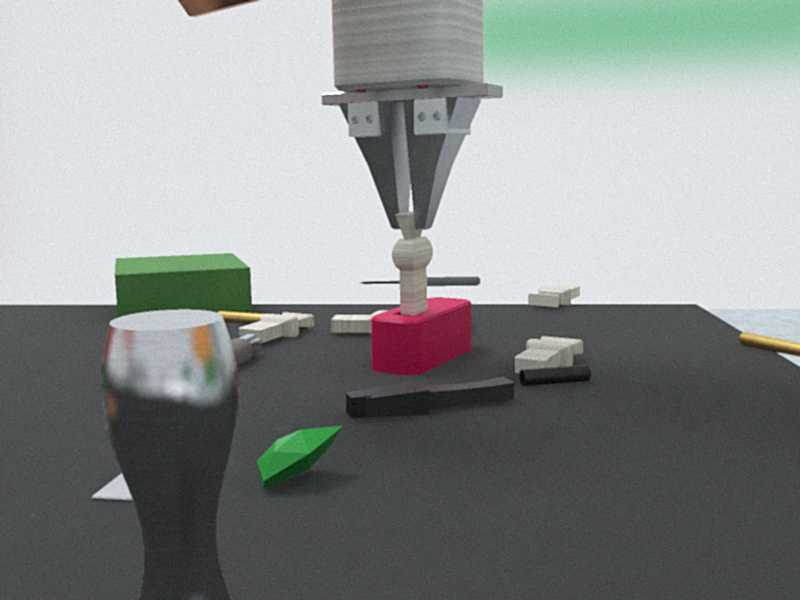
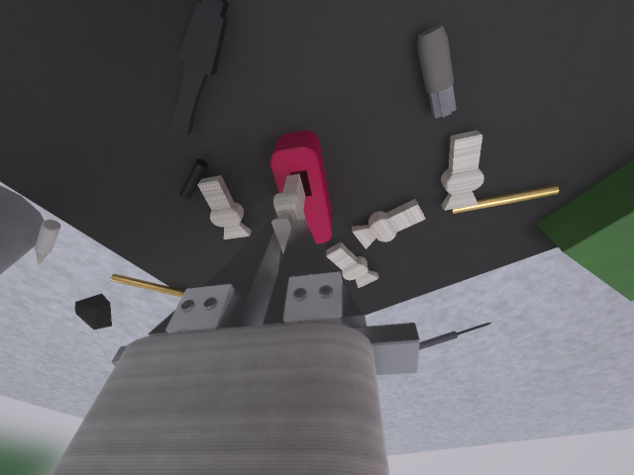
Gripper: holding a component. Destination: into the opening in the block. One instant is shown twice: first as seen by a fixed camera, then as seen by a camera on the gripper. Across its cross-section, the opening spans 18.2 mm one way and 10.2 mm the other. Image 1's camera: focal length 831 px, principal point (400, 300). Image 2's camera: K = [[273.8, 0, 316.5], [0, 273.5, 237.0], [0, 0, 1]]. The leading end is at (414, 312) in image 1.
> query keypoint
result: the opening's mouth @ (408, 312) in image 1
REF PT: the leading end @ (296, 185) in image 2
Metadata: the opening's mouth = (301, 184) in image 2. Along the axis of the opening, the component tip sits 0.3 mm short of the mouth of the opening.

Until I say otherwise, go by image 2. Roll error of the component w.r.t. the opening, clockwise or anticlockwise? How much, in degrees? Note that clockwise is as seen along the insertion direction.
anticlockwise, 1 degree
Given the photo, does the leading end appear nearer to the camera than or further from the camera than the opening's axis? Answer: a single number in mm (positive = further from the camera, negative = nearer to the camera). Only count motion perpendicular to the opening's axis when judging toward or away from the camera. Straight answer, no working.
+1.1
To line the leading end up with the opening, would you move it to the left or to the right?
right
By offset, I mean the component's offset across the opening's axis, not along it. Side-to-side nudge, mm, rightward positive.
2.9 mm
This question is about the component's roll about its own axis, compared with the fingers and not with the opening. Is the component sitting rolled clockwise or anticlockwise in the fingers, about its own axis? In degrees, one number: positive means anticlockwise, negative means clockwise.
0
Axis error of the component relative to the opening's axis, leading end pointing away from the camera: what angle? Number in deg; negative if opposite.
+1
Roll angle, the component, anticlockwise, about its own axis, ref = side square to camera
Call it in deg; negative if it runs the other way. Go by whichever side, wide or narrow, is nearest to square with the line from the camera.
+24
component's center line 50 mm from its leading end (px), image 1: (411, 217)
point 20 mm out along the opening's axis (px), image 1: (408, 274)
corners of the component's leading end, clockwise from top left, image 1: (401, 314), (414, 308), (426, 309), (413, 315)
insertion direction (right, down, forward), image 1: [0.01, 0.99, 0.17]
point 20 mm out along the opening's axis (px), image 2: (298, 202)
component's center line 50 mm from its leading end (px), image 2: (286, 235)
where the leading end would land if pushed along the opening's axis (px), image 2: (296, 185)
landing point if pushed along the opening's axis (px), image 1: (414, 312)
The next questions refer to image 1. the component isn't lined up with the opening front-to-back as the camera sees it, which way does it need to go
back, away from the camera
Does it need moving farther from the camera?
Yes.
